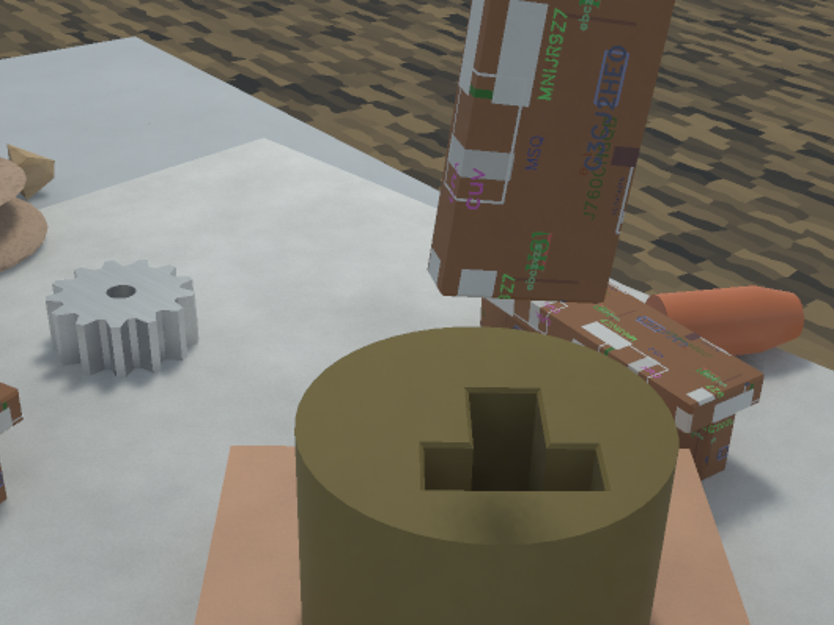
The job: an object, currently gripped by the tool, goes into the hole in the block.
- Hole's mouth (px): (509, 436)
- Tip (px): (499, 267)
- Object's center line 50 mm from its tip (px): (544, 29)
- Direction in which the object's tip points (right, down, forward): [-0.17, 0.88, 0.44]
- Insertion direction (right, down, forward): [-0.05, 0.85, 0.53]
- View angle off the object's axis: 69 deg
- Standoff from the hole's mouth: 43.4 mm
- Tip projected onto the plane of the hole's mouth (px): (488, 436)
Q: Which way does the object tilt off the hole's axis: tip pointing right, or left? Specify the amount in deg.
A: Left, 7 deg
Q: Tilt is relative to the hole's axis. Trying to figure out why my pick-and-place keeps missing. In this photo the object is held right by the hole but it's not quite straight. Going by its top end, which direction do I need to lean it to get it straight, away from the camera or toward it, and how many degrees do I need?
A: Toward the camera, 6°
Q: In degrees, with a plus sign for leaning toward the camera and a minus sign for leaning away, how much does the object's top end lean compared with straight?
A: -6°
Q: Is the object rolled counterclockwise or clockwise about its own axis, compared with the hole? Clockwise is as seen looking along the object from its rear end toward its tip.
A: Counterclockwise
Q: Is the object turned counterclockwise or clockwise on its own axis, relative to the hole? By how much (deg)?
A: Counterclockwise, 12 deg
